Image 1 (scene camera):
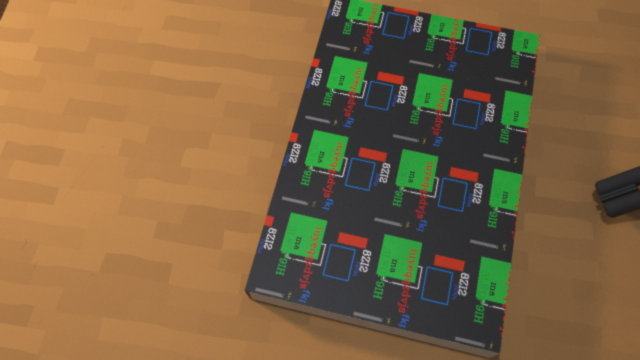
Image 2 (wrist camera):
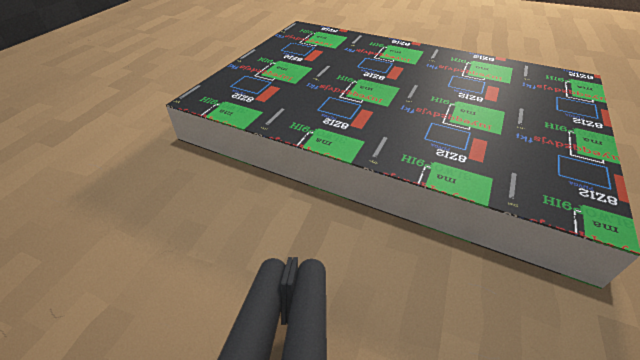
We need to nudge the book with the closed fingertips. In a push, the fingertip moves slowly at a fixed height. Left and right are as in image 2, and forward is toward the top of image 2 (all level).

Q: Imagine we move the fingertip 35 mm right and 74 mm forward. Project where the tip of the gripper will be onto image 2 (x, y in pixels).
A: [371, 141]

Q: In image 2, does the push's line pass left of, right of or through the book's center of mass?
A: Through it

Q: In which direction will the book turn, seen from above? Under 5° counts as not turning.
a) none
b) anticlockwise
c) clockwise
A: a
